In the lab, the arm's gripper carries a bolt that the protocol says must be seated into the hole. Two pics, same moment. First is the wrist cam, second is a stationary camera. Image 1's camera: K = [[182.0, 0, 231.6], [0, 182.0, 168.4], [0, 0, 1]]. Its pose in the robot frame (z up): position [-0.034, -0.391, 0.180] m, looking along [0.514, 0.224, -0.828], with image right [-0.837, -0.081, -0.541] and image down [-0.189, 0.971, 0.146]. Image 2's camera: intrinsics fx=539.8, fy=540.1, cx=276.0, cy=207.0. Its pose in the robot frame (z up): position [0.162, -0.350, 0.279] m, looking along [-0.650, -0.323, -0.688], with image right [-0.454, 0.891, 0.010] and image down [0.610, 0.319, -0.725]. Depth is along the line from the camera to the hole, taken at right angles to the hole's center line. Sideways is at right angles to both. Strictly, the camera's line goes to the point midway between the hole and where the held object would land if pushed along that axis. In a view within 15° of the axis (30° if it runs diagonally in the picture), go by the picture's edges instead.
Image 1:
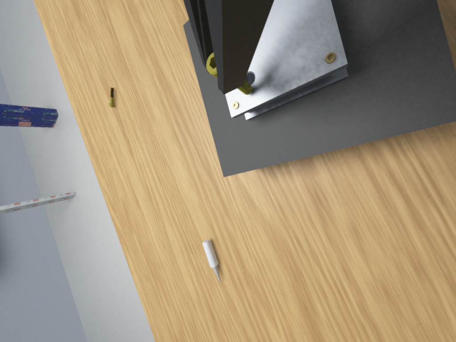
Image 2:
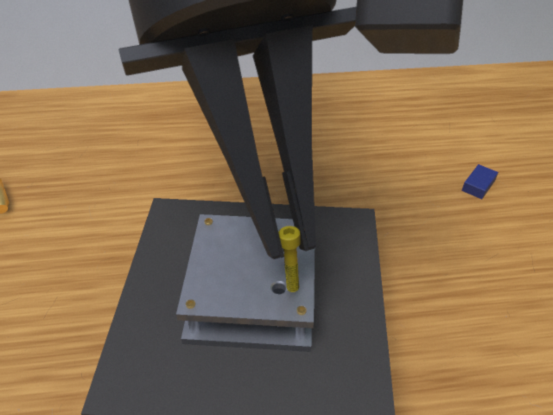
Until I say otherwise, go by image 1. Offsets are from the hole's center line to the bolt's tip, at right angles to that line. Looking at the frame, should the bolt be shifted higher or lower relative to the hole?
Higher
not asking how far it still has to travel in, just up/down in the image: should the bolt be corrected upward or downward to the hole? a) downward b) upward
b
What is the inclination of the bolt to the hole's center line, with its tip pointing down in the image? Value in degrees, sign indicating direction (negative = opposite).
7
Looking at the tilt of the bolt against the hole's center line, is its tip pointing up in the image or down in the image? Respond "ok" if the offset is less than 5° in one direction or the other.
Down
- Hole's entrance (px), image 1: (249, 78)
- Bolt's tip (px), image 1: (247, 89)
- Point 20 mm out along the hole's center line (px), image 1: (230, 67)
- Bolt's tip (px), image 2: (293, 287)
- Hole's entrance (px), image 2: (279, 287)
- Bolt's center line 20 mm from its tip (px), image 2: (290, 255)
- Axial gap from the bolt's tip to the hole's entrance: 2 mm
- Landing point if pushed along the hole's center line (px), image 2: (292, 290)
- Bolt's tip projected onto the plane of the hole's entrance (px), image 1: (249, 90)
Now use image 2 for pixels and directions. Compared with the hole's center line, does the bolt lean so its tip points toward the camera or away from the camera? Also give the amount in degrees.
Toward, 6°
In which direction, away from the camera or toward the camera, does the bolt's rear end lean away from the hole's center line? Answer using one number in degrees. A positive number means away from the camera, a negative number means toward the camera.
6
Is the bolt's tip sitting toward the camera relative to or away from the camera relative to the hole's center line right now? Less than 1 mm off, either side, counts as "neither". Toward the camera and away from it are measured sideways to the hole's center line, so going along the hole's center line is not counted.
Toward
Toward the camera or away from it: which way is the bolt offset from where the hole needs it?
Toward
